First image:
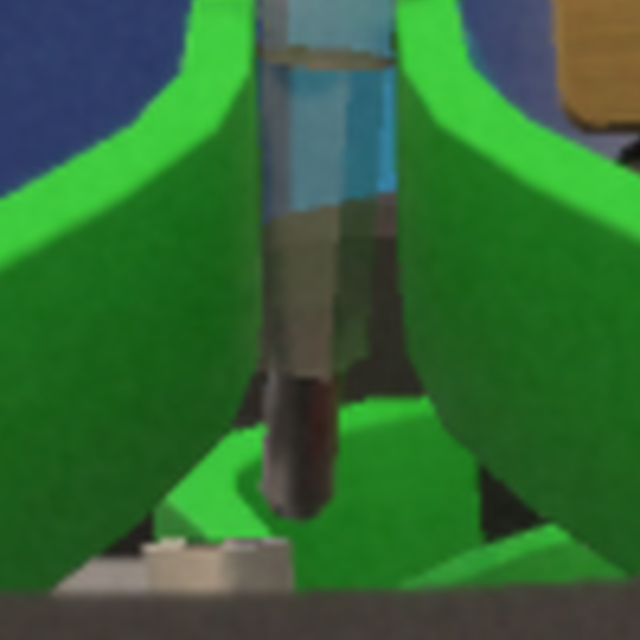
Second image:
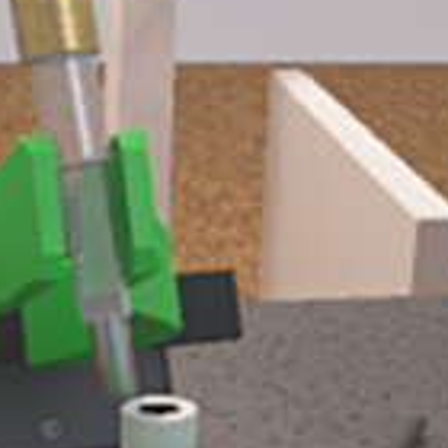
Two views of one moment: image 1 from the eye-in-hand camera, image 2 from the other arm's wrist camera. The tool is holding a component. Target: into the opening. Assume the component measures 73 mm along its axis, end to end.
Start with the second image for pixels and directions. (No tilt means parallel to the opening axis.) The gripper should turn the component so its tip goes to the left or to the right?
So the tip goes to the left.
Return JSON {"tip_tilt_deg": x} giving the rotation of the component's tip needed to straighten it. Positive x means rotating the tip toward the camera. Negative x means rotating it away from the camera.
{"tip_tilt_deg": -13.9}
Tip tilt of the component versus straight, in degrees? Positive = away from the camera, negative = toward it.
-13.9°
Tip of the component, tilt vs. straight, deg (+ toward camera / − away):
13.9°
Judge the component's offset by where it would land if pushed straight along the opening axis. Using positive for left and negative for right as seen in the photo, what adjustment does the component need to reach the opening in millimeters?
-4.5 mm
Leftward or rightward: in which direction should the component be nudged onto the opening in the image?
Rightward
